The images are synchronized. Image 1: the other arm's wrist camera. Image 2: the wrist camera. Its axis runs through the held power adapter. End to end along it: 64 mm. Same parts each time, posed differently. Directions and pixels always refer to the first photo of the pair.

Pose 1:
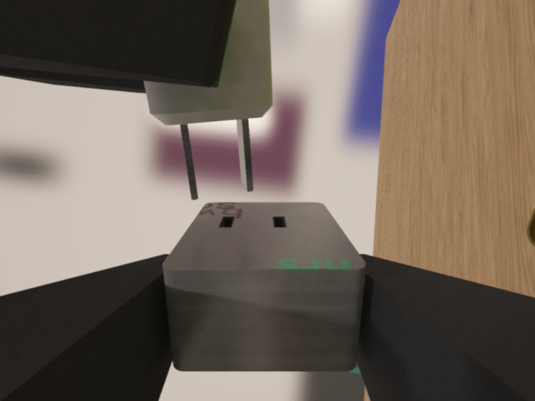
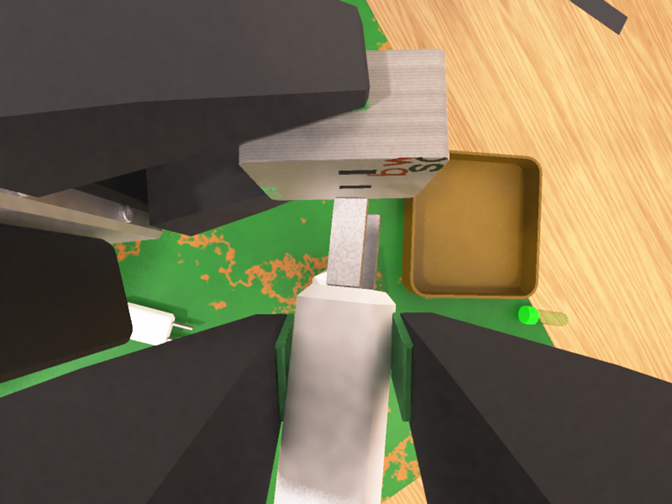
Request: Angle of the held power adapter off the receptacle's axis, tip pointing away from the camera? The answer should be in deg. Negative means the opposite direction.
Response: +6
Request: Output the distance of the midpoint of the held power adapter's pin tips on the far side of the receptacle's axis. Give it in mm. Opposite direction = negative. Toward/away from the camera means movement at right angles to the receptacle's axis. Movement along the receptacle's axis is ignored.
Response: +1.0
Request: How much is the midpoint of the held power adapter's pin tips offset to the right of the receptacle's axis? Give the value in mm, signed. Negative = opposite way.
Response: -7.5
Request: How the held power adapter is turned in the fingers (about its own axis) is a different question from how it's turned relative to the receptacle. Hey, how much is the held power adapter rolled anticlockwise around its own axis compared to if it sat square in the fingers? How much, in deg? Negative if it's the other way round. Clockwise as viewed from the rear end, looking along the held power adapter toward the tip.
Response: +16
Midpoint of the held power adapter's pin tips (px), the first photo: (221, 191)
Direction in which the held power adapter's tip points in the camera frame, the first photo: [0.05, 0.93, 0.36]

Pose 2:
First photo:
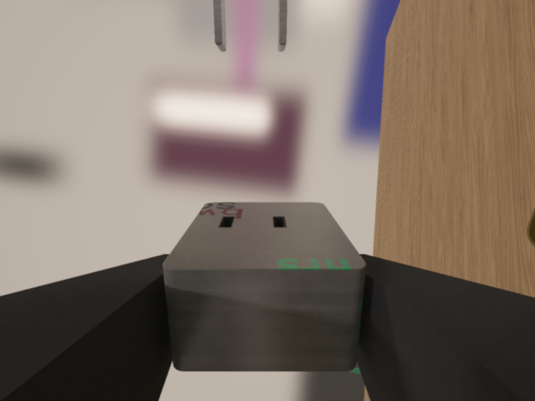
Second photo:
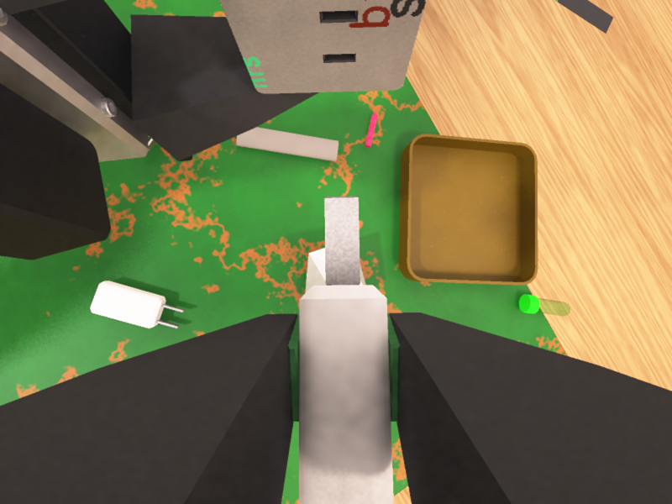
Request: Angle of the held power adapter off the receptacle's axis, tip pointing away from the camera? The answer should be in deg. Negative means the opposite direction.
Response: 0
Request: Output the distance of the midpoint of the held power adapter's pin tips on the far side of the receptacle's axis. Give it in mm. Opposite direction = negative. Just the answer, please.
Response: 0.0
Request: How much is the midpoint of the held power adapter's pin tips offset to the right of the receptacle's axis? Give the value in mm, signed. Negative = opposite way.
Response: 0.0
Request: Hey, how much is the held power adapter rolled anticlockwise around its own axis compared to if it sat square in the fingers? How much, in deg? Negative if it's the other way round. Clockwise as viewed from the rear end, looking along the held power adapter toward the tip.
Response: 0
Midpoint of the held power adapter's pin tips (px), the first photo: (251, 48)
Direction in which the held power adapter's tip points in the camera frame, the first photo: [0.00, 0.97, 0.26]

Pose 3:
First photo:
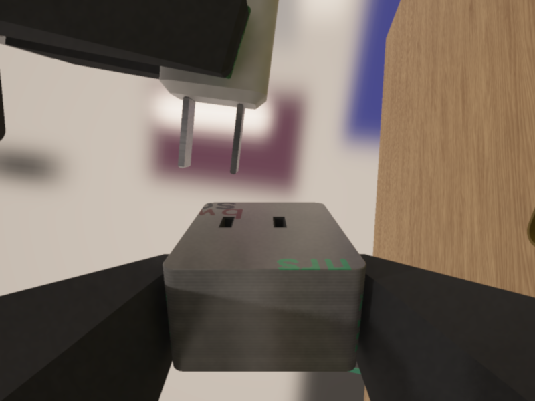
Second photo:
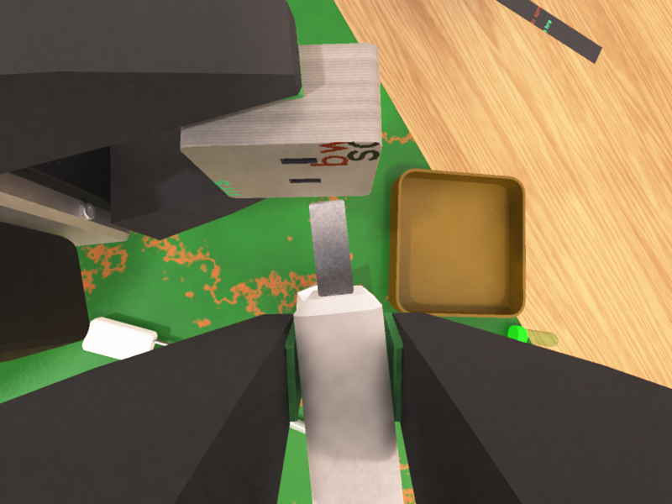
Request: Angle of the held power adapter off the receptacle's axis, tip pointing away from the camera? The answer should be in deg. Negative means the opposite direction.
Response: -4
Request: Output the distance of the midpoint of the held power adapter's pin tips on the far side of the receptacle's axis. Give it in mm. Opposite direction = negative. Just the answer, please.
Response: +7.6
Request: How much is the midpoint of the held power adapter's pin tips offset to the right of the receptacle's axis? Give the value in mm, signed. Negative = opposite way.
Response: -10.5
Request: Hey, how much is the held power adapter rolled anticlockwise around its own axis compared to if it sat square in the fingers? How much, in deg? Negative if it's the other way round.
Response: 0
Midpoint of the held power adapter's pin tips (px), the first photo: (209, 170)
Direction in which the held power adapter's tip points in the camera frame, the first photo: [-0.13, 0.98, 0.17]

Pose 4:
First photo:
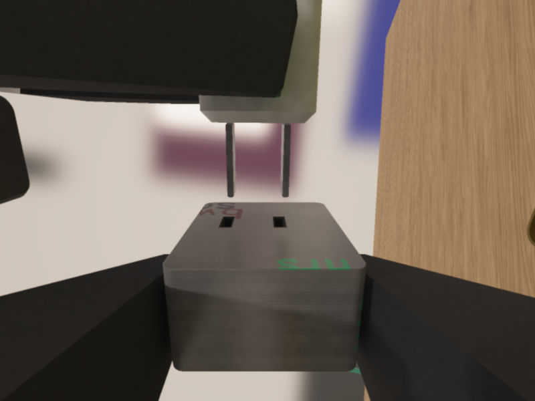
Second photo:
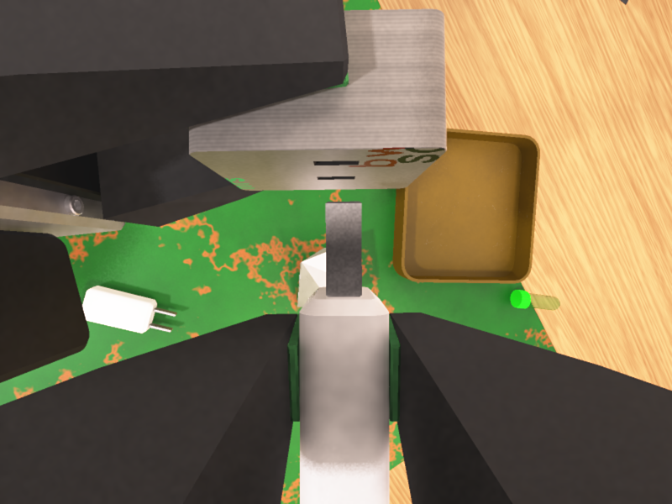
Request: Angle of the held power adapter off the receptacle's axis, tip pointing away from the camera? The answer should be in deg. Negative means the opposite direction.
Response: +1
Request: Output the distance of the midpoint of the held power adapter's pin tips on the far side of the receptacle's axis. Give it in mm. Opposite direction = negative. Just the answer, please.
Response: +1.3
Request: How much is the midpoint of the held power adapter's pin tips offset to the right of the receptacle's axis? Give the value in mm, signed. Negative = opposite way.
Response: +1.2
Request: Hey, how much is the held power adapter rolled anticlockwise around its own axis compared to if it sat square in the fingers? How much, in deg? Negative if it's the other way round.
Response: 0
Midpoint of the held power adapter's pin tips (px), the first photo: (258, 194)
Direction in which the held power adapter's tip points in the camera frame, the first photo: [-0.01, 0.96, 0.27]

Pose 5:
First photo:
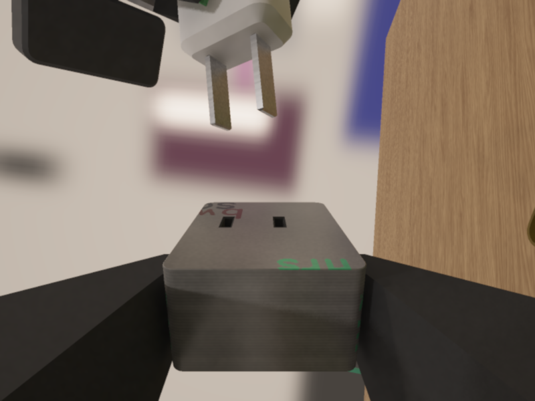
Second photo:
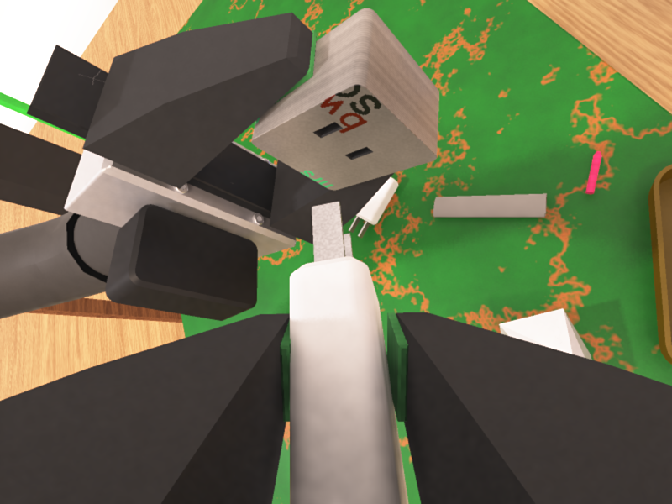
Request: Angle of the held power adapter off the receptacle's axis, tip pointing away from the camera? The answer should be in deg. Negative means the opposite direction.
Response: -19
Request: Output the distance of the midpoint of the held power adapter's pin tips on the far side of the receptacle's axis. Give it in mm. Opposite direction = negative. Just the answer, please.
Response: +1.6
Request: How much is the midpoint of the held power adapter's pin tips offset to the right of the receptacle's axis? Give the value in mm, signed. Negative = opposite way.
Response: -2.0
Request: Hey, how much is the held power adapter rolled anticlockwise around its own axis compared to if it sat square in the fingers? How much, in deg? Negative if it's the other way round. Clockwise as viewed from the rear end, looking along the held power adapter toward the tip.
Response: +11
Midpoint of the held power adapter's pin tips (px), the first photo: (243, 121)
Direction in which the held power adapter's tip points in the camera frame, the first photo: [0.09, 0.99, -0.07]
